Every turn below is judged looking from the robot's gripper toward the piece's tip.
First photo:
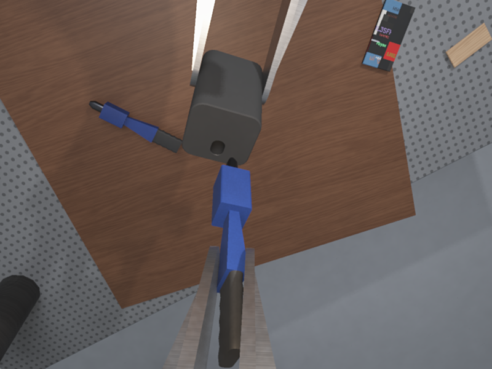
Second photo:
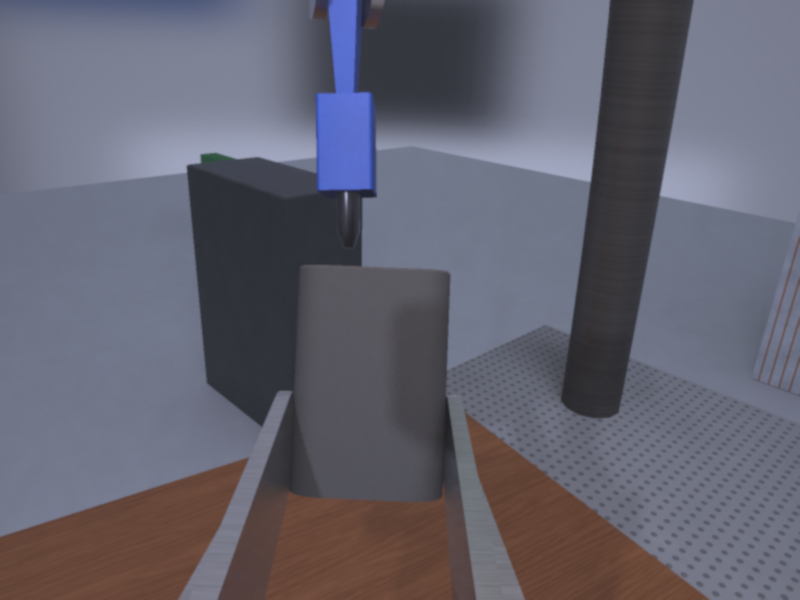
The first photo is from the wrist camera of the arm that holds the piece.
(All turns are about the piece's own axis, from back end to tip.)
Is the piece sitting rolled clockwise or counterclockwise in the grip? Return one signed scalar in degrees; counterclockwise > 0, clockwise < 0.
-17

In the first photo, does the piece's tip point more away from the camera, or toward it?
Away
